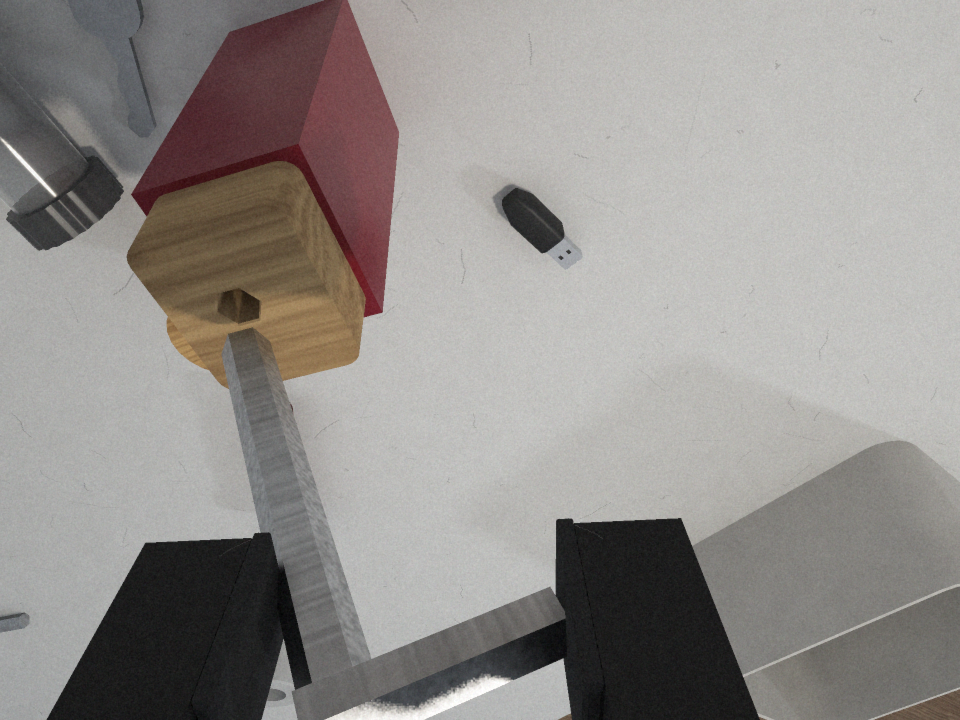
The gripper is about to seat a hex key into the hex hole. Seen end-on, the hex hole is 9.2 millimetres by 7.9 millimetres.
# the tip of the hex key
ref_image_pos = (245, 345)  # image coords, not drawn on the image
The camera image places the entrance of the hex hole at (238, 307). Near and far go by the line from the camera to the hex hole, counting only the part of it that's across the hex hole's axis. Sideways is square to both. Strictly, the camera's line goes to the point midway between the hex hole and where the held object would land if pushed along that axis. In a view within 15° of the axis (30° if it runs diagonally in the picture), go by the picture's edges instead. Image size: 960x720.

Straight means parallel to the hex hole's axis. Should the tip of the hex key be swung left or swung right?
It should be swung right.
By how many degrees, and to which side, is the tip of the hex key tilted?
15.6° to the left
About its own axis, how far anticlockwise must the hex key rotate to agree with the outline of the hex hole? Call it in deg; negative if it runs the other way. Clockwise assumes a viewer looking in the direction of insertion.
14.0
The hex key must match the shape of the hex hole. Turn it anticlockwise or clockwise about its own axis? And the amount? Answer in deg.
anticlockwise, 14.0°
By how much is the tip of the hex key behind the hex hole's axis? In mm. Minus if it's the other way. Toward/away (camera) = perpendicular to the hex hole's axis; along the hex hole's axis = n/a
-1.7
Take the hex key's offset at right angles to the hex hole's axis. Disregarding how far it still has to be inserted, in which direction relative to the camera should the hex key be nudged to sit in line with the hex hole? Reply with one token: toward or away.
away
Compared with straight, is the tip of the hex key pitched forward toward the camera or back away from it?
The tip is pitched back away from the camera.
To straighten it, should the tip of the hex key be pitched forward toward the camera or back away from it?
The tip should be pitched forward toward the camera.
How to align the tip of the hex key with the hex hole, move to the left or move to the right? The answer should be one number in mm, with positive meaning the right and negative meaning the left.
-3.3
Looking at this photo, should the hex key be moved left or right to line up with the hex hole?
It should be moved left.
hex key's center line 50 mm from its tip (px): (299, 546)
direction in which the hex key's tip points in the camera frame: [-0.38, -0.54, 0.75]
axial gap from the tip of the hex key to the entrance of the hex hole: 11.6 mm
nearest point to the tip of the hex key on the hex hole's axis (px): (225, 347)
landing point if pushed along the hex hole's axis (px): (257, 306)
